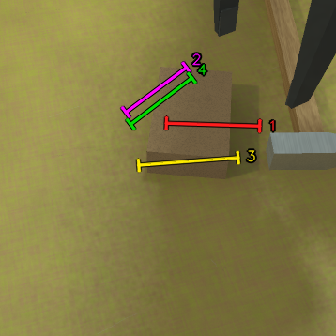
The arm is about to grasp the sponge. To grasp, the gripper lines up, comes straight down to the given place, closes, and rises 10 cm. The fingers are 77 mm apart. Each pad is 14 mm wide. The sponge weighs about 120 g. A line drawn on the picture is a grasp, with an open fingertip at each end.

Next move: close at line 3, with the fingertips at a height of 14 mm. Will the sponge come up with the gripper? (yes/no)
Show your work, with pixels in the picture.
Open fingertips: (138, 165) and (238, 157)
Way in: clear.
The fingers overlap it by 13 mm from their tips.
Width at the pads: 63 mm
Once gripped, the pads press on it about 5° from head-on.
Weight: about 120 g
Center of mass: (191, 120), 43 mm horizontally from the middle of where it's gripped
The pads can hold that.
Answer: yes
